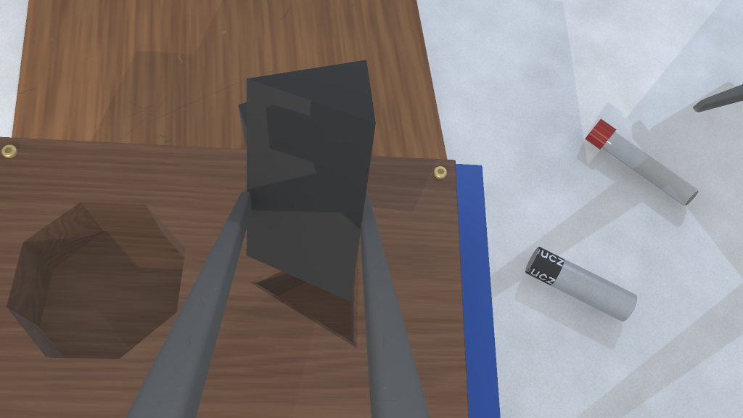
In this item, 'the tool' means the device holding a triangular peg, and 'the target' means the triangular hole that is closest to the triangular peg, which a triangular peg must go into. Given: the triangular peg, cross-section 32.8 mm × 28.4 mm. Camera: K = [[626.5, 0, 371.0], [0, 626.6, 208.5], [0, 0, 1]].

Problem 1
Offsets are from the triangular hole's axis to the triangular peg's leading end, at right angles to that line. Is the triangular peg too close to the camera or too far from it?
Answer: Too far

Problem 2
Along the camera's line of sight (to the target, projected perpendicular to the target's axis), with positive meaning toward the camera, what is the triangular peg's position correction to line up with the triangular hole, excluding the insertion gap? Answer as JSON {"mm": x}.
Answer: {"mm": 2.7}

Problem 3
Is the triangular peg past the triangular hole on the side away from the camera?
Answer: Yes

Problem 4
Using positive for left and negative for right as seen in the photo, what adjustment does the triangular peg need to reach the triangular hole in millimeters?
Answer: -2.3 mm

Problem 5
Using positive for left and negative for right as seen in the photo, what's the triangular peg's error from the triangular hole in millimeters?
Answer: +2.3 mm

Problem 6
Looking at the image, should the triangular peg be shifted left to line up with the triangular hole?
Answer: No

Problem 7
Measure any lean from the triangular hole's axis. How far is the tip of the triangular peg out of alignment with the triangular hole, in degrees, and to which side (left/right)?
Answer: 2 degrees, left

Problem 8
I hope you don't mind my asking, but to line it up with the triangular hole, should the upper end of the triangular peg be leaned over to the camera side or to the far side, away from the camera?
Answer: Camera side

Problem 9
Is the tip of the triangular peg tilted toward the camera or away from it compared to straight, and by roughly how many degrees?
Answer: Toward the camera, 29°
